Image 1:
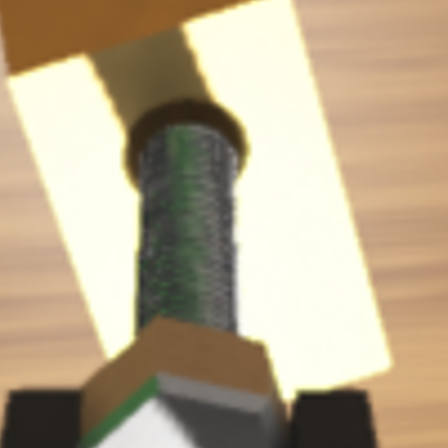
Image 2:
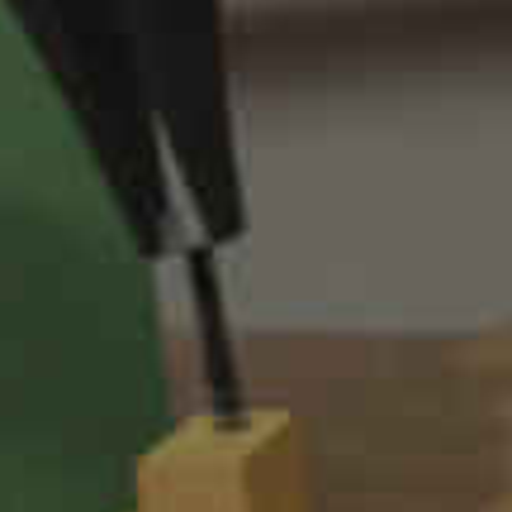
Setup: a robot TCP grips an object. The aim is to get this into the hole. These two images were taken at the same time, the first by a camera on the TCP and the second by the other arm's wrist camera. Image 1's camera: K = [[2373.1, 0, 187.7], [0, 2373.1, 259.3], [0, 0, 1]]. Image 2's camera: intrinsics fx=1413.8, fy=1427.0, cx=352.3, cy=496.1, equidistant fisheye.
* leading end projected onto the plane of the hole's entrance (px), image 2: (230, 425)
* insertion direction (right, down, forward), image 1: [-0.15, -0.54, 0.83]
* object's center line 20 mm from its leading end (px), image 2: (212, 323)
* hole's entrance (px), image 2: (231, 425)
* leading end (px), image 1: (188, 167)
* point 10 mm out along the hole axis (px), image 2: (225, 379)
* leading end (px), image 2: (229, 416)
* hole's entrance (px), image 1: (185, 154)

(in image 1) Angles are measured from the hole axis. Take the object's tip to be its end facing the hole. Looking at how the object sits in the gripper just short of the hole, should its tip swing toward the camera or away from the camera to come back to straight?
Its tip should swing 7.2° toward the camera.

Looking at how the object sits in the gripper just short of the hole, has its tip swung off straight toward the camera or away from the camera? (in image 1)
Its tip has swung 7.2° away from the camera.
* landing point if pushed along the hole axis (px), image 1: (184, 154)
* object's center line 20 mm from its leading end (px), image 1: (188, 287)

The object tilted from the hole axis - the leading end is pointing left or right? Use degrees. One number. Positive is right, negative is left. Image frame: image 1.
7.0

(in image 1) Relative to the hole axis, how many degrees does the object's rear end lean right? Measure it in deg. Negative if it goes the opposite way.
-7.0
